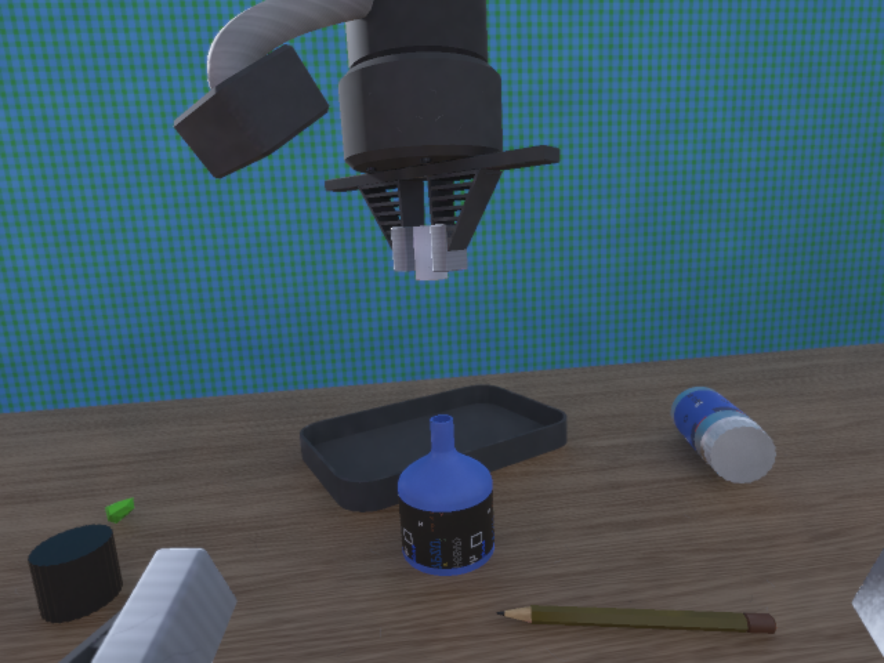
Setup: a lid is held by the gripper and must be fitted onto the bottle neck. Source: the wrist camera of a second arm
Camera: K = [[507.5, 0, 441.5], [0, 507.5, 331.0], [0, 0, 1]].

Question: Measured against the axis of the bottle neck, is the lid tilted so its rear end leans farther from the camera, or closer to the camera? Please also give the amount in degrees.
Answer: 0°
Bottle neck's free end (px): [441, 418]
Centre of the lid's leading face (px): [431, 279]
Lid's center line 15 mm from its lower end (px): [430, 248]
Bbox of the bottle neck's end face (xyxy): [430, 414, 453, 423]
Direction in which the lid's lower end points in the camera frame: [0.05, 0.98, 0.19]
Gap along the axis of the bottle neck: 74.4 mm
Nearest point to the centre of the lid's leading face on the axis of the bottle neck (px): [433, 278]
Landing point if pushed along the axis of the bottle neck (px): [439, 418]
